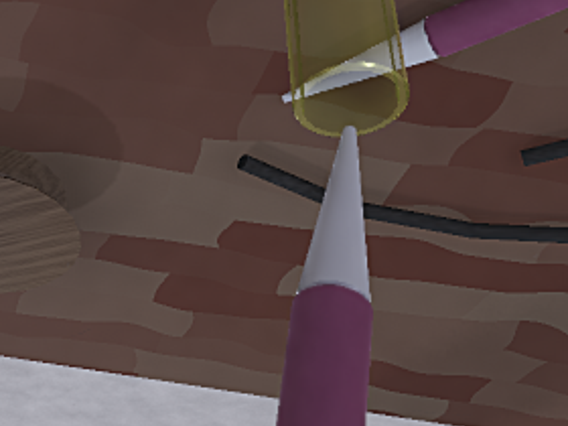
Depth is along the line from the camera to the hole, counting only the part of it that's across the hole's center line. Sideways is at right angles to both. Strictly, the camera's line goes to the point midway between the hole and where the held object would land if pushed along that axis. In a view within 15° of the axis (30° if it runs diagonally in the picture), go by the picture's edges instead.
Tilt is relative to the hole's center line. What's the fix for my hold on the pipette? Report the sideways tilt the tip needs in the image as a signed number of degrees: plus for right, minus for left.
-7°
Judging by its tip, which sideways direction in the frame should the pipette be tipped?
Left
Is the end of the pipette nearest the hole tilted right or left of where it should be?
right
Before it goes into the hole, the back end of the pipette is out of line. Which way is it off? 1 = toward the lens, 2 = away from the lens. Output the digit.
1
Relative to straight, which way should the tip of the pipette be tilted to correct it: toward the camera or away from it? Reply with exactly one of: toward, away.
toward
